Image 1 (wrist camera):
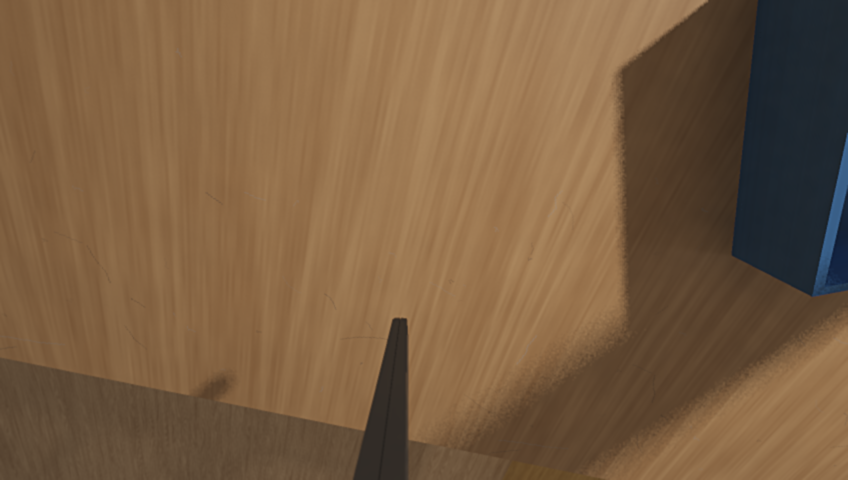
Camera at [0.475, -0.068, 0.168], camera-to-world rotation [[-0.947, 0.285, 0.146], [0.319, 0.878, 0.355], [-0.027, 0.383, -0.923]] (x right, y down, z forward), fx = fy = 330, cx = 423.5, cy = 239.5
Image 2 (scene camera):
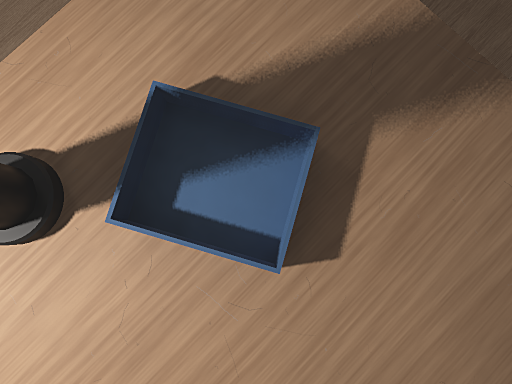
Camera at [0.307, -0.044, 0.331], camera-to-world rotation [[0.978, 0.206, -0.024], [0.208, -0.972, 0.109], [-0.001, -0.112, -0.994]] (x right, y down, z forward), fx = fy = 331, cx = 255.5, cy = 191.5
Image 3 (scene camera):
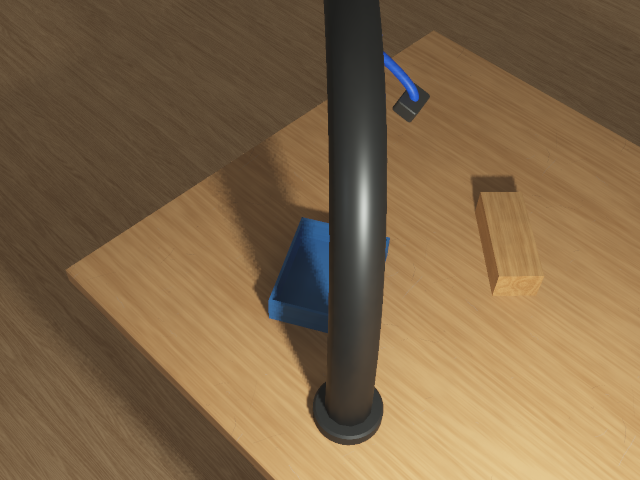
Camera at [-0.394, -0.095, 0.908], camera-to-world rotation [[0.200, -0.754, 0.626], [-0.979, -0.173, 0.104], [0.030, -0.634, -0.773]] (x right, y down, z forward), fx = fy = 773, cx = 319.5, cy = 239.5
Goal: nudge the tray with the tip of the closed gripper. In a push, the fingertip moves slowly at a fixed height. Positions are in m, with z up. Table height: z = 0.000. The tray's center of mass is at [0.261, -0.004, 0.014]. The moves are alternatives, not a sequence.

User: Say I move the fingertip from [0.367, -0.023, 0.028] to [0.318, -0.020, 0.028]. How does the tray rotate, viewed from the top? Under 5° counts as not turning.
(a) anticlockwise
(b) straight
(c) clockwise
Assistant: b

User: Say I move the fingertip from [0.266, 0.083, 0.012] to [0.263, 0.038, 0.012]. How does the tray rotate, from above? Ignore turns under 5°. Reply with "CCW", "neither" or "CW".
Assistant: neither

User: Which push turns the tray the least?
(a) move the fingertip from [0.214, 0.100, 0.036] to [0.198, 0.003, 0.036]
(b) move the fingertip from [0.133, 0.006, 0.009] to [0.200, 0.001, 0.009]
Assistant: (b)

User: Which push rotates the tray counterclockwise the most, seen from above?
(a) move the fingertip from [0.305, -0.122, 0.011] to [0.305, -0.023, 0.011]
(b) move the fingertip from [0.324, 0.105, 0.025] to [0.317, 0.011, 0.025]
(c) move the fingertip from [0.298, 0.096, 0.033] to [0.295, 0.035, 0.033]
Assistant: (a)

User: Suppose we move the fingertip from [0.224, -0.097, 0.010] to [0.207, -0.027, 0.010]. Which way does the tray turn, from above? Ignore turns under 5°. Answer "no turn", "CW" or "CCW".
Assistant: CW

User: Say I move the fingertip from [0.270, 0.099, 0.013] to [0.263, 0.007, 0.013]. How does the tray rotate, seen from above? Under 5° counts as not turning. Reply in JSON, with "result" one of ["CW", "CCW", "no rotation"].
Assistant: {"result": "no rotation"}

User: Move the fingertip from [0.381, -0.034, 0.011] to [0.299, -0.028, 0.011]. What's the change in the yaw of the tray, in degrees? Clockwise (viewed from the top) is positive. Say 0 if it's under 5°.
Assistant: 7

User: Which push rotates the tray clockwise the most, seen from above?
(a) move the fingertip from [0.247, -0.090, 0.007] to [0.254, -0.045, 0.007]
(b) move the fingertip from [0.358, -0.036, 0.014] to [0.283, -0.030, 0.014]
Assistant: (b)

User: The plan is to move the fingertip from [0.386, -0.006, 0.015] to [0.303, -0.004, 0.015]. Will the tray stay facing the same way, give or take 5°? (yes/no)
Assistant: yes

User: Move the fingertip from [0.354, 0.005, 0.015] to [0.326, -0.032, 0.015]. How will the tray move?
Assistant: It slides, and turns clockwise by about 10° (seen from above).
